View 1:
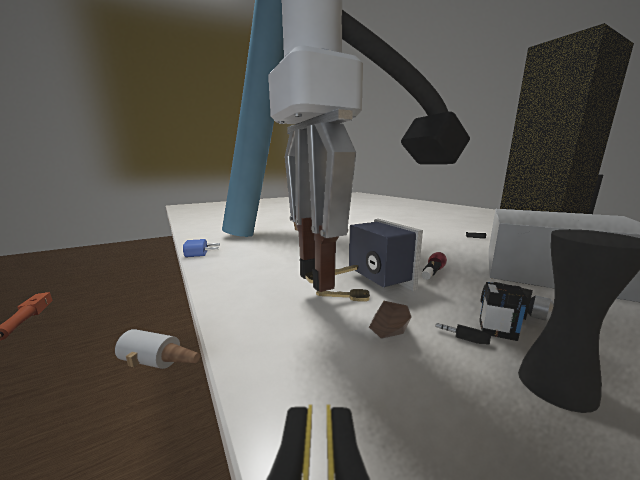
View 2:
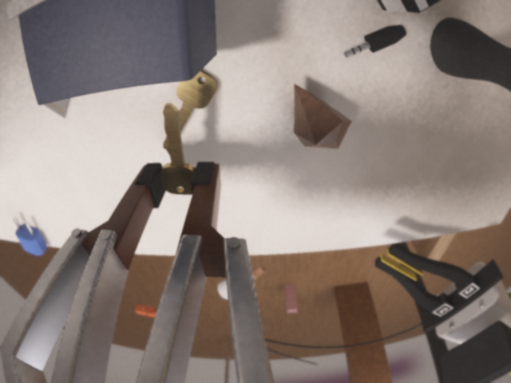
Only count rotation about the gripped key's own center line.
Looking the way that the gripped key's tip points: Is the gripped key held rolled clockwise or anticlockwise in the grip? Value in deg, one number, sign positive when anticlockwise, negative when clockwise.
0
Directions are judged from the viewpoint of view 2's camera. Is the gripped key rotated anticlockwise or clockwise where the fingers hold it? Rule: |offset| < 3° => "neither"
neither
